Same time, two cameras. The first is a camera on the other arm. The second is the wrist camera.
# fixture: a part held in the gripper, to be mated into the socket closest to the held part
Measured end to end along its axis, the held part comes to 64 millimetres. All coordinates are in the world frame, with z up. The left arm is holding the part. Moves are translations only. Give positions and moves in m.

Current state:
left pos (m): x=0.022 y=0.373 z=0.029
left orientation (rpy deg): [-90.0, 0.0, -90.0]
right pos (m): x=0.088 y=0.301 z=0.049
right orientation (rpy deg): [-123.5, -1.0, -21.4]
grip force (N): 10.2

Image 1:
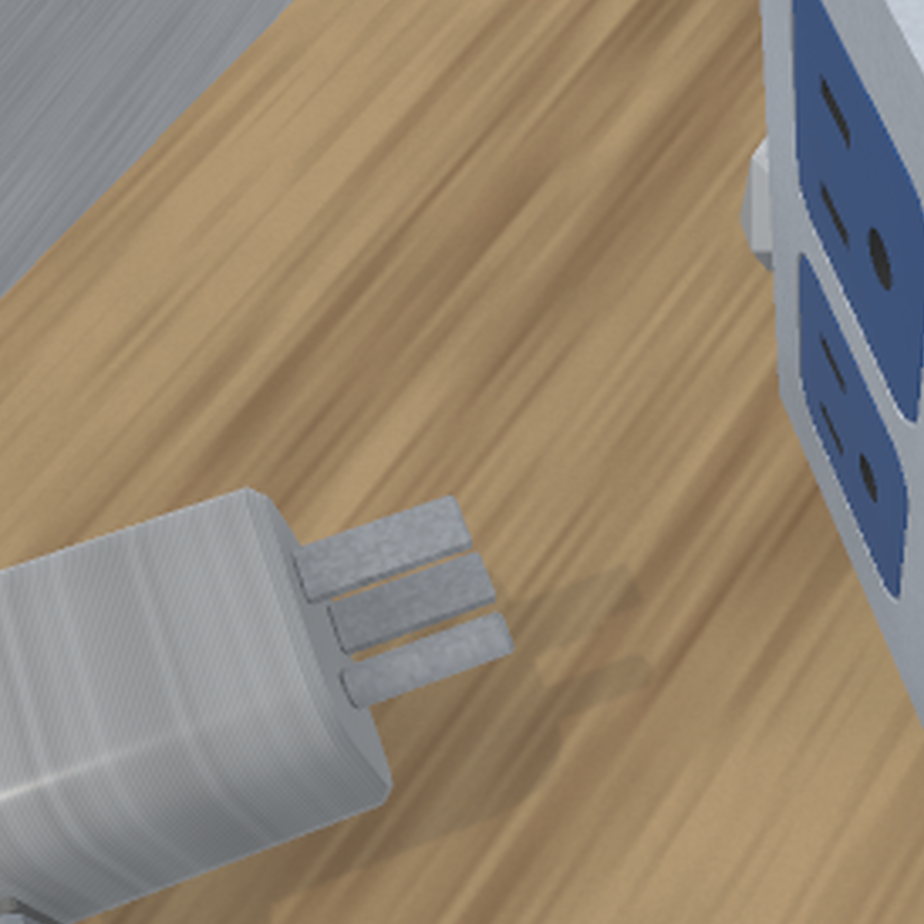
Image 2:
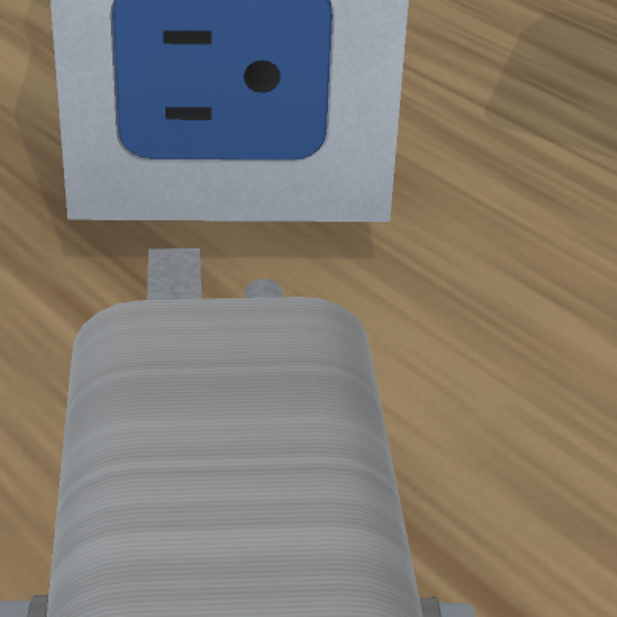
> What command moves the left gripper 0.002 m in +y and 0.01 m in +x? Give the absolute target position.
x=0.032 y=0.375 z=0.029
